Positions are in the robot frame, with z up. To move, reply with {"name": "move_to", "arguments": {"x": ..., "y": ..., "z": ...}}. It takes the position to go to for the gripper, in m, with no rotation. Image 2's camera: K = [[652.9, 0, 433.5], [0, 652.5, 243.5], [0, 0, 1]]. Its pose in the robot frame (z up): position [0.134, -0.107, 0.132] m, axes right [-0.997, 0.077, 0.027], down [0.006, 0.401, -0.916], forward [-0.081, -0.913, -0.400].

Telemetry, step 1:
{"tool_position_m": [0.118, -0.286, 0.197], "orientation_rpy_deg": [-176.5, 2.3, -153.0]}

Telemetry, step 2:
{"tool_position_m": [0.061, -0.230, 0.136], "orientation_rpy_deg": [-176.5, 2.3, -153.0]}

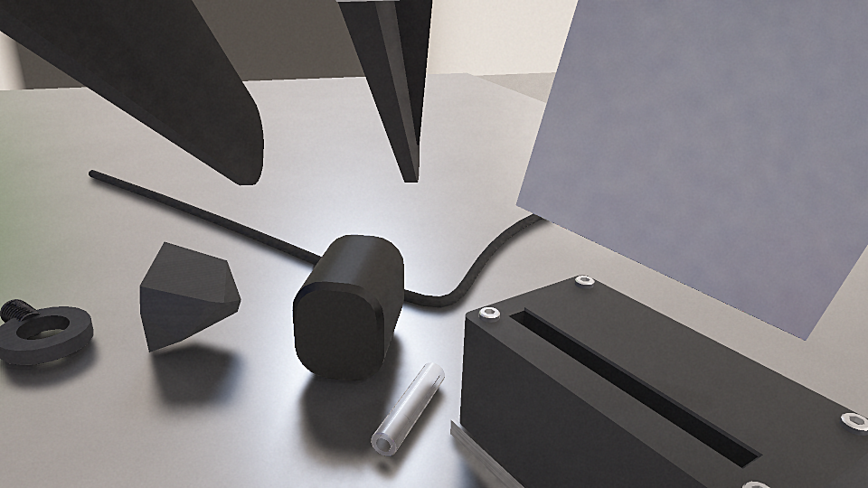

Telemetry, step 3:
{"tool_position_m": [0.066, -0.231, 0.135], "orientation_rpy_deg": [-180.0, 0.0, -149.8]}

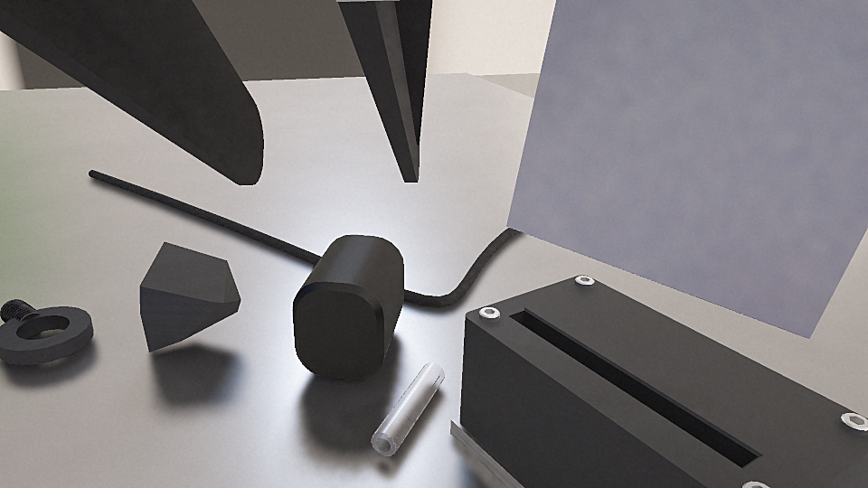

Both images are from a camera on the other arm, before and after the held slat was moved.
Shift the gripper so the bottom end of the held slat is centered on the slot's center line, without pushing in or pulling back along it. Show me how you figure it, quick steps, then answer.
Now at [0.066, -0.231, 0.135]
Move by [0.005, 0.003, 0.000]
x: 0.066 + 0.005 = 0.071
y: -0.231 + 0.003 = -0.228
z: 0.135 + 0.000 = 0.135
Final answer: {"name": "move_to", "arguments": {"x": 0.071, "y": -0.228, "z": 0.135}}
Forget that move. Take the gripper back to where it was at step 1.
{"name": "move_to", "arguments": {"x": 0.118, "y": -0.286, "z": 0.197}}
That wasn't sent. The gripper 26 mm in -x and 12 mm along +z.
{"name": "move_to", "arguments": {"x": 0.040, "y": -0.231, "z": 0.147}}
